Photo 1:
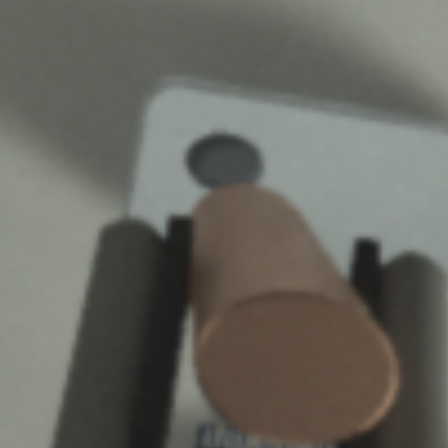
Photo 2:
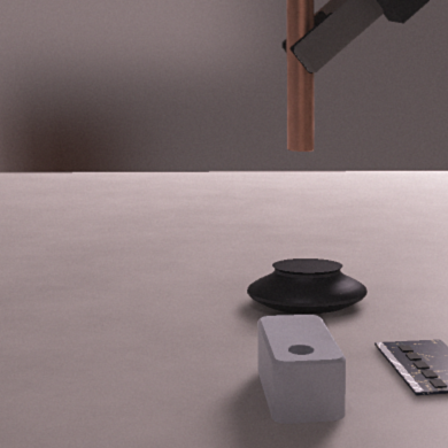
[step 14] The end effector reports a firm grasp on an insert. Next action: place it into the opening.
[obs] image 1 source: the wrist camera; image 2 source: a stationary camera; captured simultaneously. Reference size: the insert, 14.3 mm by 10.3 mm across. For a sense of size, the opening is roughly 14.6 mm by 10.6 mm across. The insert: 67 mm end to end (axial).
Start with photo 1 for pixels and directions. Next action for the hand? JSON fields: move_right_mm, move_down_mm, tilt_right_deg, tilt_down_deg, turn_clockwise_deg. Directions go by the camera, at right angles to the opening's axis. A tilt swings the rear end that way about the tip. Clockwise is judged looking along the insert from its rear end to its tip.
{"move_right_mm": 0.0, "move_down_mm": 0.1, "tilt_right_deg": 0, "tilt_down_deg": 0, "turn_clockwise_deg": 3}
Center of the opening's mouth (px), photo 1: [223, 162]
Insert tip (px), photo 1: [246, 228]
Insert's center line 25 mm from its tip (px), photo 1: [259, 264]
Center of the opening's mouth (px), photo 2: [300, 349]
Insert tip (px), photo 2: [300, 150]
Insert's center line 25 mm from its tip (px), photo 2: [300, 84]
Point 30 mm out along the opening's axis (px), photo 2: [300, 279]
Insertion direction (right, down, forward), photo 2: [-0.04, 0.96, 0.27]
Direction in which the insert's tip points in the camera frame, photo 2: [-0.04, 0.96, 0.27]
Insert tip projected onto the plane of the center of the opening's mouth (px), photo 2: [300, 349]
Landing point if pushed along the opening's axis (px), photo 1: [224, 162]
